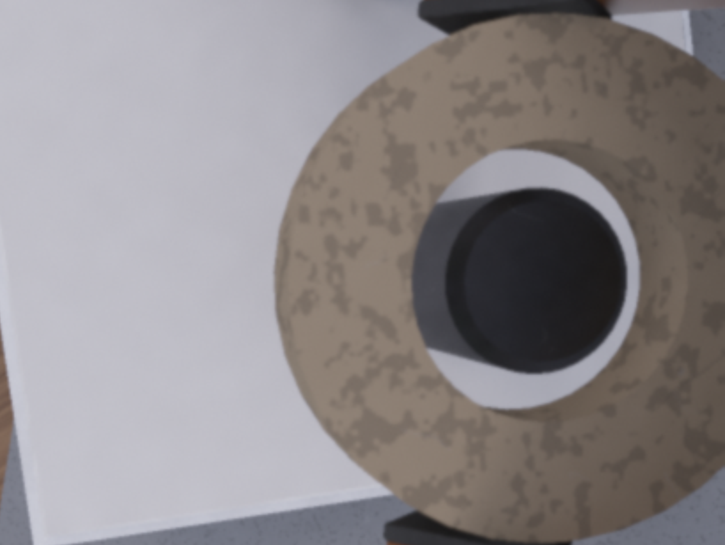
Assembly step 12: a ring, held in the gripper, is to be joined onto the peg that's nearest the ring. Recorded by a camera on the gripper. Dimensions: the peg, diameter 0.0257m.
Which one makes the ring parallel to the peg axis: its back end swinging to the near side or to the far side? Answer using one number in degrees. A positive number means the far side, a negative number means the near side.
0
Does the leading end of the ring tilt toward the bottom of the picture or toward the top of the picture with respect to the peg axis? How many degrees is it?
0°
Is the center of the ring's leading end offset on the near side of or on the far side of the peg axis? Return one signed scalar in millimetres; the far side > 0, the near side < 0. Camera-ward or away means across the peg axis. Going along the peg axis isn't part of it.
-4.3
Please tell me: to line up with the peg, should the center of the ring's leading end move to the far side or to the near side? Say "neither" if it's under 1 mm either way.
Far side
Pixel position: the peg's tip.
(543, 281)
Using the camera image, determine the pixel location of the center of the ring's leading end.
(513, 280)
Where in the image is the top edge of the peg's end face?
(549, 201)
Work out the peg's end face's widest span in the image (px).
161 px
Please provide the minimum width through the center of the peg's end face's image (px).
155 px
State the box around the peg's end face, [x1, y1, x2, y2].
[464, 200, 621, 361]
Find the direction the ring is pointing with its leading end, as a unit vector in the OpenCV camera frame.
[-0.05, -0.05, 1.00]
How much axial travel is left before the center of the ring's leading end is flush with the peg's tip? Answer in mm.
0.3 mm
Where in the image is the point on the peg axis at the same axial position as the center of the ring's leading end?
(544, 281)
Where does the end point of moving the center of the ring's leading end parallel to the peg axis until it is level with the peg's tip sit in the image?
(512, 280)
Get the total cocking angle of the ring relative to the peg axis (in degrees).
0°
